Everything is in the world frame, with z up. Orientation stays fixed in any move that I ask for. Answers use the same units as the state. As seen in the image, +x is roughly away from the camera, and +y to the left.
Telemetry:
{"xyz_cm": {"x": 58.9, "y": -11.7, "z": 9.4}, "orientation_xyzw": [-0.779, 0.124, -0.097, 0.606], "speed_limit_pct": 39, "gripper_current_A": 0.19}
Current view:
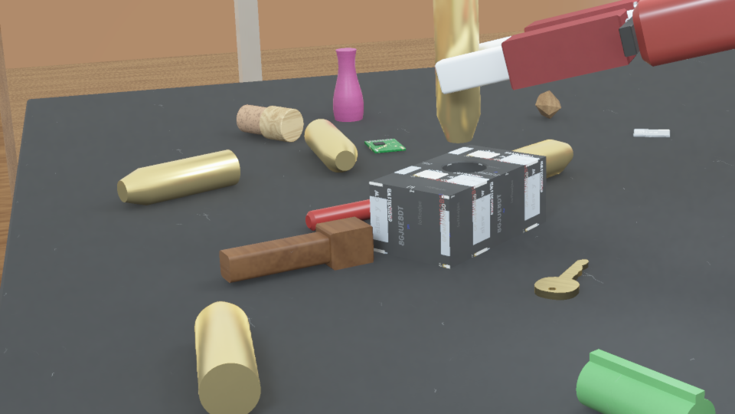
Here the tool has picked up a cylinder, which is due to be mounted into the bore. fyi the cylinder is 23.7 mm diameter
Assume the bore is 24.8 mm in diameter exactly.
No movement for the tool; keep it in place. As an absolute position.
{"x": 58.9, "y": -11.7, "z": 9.4}
